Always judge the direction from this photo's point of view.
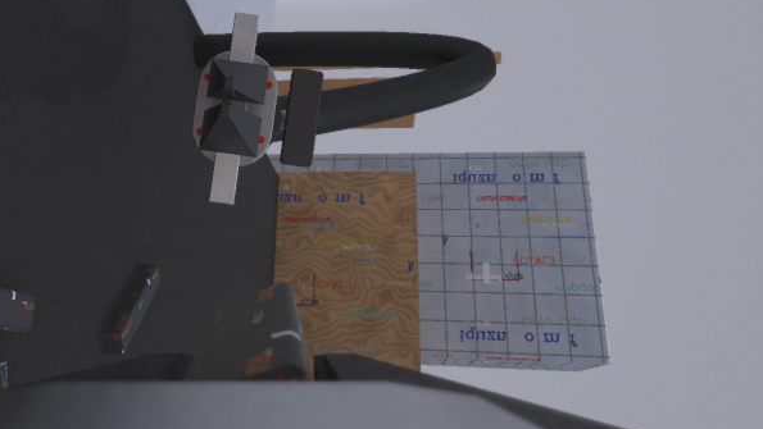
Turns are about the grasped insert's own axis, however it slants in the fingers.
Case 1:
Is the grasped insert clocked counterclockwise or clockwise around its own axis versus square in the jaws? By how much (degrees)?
counterclockwise, 15°
